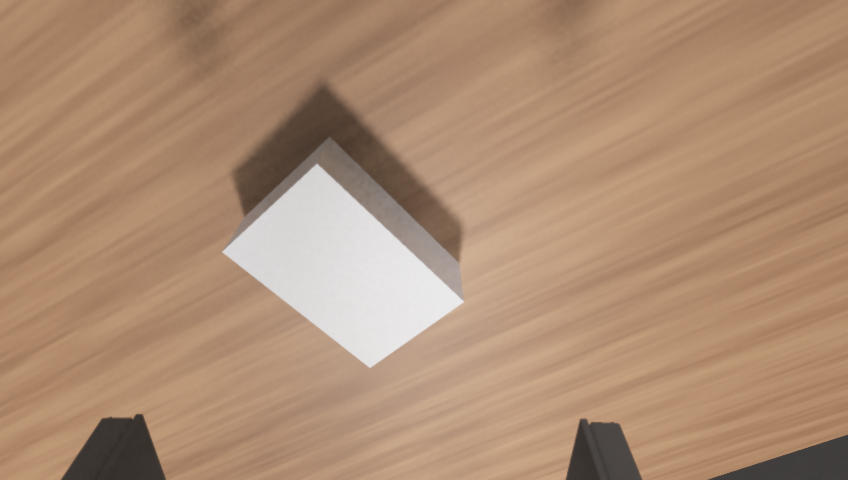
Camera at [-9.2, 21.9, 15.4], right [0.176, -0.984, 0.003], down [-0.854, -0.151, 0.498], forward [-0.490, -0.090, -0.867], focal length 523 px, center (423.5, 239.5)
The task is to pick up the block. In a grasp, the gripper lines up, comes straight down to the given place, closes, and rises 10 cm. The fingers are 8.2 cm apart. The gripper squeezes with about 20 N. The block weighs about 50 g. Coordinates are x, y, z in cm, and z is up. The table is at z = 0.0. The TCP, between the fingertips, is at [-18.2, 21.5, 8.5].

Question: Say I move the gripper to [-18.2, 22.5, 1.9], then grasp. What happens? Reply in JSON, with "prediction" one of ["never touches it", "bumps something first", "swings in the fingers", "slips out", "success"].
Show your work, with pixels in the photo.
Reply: Open fingertips: [216, 265] and [483, 268]
Their height above the table: 1.9 cm
Way in: clear.
The fingers overlap it by 0.3 cm from their tips.
Width at the pads: 7.1 cm
Once gripped, the pads press on it about 5° from head-on.
Weight: about 50 g
Center of mass: [350, 258], 0.2 cm horizontally from the middle of where it's gripped
The pads can hold that.
Answer: {"prediction": "success"}

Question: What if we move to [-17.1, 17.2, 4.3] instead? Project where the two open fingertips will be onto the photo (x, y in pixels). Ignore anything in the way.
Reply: [389, 309] and [699, 313]

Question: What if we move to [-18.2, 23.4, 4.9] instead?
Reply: [141, 323] and [464, 327]

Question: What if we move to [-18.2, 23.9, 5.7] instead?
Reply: [102, 342] and [445, 346]
